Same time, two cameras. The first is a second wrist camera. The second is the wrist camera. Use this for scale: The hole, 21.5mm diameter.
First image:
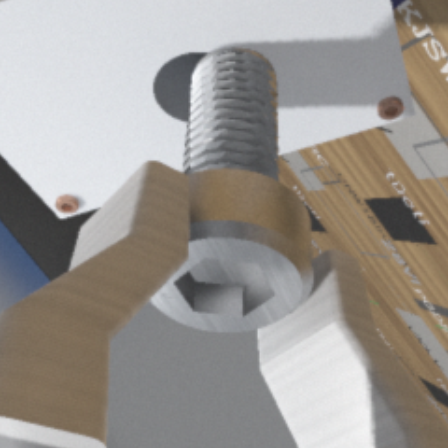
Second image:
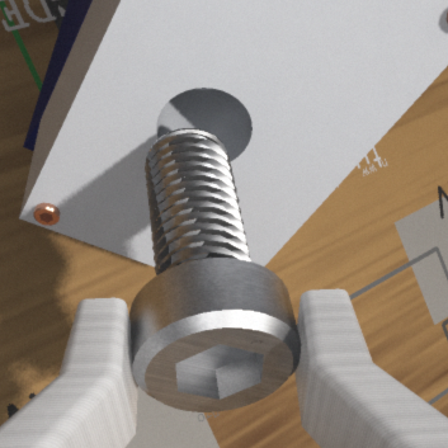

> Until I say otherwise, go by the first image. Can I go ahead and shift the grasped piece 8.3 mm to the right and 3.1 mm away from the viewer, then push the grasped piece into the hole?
Not yet. That move goes the wrong way. Swing the grasped piece's back end 4.4° to the right and 3.8° away from the viewer, pivoting on its tip. Shift the grasped piece 8.3 mm to the left and 3.1 mm away from the viewer. Then push it straight in.
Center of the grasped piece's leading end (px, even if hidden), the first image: (234, 80)
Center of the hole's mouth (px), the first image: (199, 89)
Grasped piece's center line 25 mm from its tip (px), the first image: (231, 154)
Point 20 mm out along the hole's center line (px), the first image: (201, 151)
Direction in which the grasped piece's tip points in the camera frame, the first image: [0.02, -0.76, 0.65]
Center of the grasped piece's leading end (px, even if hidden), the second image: (187, 161)
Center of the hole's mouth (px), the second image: (204, 130)
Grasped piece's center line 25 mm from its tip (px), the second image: (198, 237)
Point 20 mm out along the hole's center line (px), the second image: (205, 189)
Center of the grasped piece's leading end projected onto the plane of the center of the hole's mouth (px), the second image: (187, 158)
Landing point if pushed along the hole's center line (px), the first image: (234, 77)
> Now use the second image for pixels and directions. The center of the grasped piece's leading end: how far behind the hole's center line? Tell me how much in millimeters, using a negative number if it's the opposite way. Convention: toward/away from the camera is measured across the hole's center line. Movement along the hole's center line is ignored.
7.8
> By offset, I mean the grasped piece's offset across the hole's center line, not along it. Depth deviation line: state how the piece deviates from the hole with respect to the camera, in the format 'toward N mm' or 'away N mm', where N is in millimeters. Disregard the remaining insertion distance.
away 7.8 mm
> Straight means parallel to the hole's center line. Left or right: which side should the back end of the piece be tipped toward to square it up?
Left
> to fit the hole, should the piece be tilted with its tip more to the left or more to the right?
right
